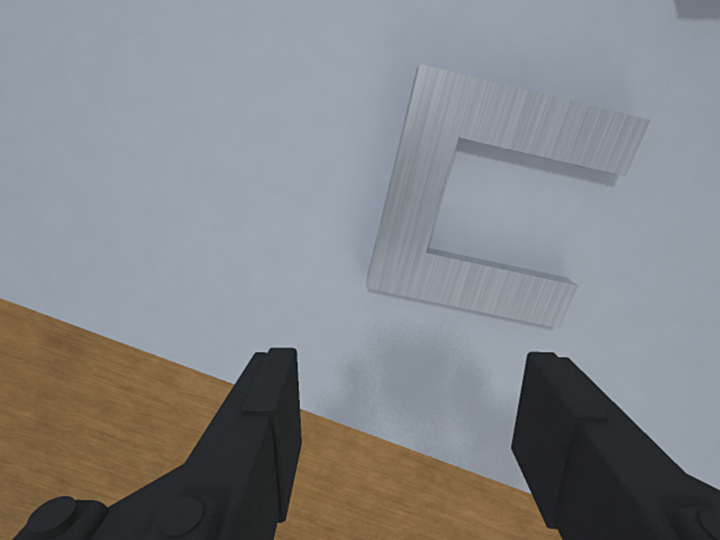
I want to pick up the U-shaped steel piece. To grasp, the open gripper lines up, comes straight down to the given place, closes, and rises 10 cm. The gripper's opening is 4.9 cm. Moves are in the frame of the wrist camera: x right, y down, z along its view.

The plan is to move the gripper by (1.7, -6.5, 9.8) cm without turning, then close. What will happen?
It's held firmly, and lifts cleanly.

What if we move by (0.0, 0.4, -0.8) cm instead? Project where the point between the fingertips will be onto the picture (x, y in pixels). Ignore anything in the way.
(413, 431)
